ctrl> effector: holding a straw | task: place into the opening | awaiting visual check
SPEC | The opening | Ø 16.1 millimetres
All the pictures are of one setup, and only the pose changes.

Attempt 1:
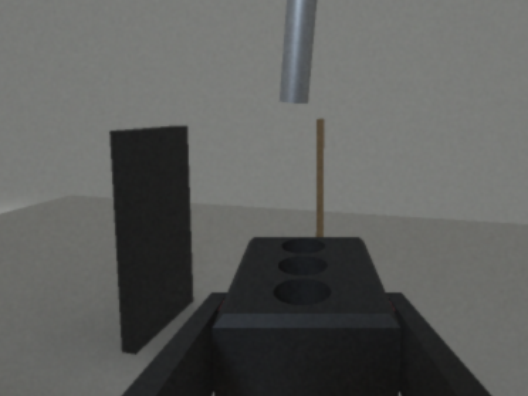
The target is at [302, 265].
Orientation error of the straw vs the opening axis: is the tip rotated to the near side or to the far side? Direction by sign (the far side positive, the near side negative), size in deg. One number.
4
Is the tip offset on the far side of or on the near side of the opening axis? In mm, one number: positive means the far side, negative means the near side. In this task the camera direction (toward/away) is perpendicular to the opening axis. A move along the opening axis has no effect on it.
2
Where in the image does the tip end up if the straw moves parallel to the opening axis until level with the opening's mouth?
[294, 263]

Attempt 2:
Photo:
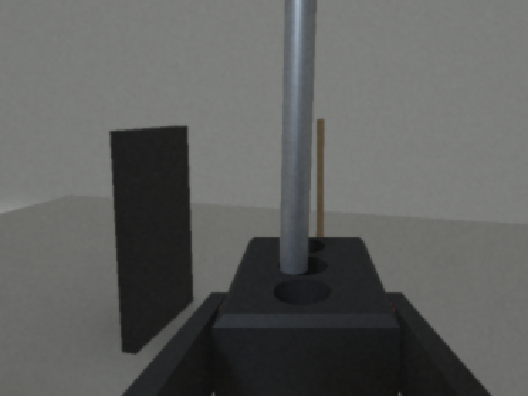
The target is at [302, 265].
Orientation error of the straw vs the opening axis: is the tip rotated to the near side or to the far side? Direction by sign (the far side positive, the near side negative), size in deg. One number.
2
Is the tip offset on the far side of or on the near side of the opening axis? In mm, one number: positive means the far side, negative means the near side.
-3
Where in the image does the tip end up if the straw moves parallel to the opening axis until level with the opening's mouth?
[293, 269]

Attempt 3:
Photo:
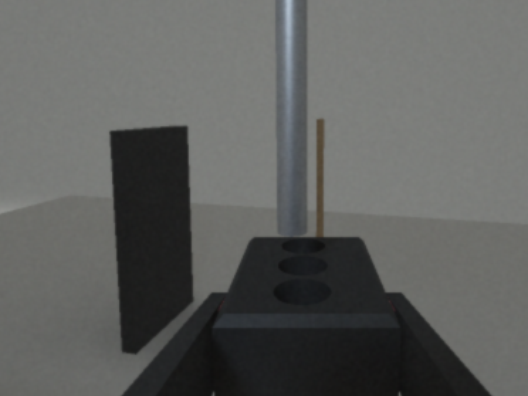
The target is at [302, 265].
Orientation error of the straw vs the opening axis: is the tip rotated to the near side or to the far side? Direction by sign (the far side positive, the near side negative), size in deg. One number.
0
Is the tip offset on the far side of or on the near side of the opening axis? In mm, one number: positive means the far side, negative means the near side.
-7
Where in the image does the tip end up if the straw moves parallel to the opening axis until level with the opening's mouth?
[292, 274]

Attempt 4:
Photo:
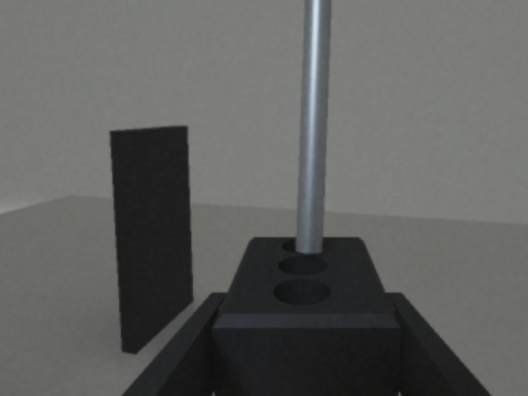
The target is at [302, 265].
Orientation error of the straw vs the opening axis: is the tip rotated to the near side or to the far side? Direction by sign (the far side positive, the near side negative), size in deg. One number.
-7
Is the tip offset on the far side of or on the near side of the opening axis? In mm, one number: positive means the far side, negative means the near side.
5
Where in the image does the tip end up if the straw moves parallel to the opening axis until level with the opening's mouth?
[309, 259]

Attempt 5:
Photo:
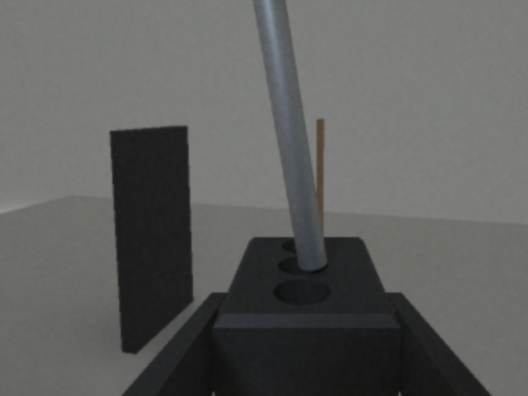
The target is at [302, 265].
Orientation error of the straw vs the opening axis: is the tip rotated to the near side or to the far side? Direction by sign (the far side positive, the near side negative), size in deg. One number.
4
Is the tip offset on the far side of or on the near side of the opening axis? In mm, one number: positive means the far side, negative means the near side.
-3
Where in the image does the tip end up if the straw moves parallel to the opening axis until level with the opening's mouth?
[313, 269]

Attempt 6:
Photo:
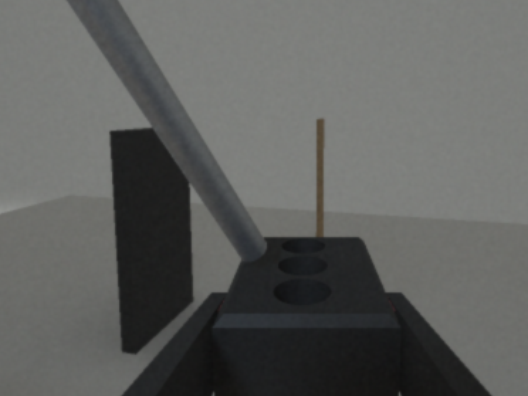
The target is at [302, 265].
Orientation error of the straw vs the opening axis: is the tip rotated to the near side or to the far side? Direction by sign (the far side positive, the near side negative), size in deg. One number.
24
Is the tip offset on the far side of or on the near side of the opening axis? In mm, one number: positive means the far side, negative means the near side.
-3
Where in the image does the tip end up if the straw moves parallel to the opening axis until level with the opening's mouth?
[254, 270]

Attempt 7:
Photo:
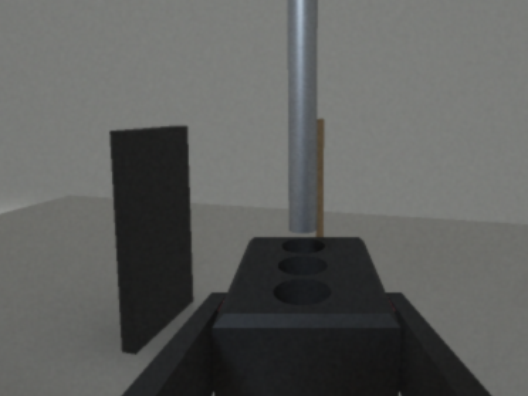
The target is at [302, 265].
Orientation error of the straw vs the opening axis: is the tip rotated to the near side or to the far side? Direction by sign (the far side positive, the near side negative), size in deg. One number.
0
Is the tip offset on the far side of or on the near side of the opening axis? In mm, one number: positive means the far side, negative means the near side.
0
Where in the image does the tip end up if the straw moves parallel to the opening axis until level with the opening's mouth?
[302, 265]

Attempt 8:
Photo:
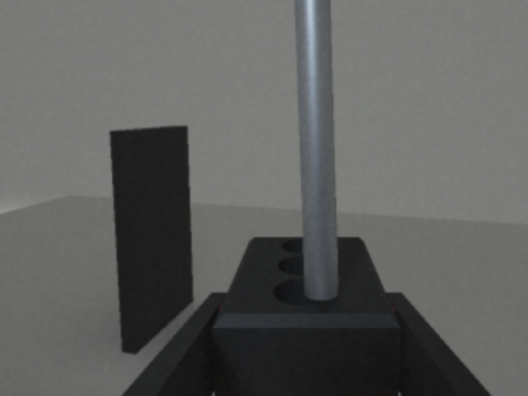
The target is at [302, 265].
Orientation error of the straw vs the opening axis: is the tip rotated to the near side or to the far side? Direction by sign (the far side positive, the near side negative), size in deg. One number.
-2
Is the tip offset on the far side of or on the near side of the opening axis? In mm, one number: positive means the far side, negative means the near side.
-22
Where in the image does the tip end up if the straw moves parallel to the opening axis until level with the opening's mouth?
[321, 298]
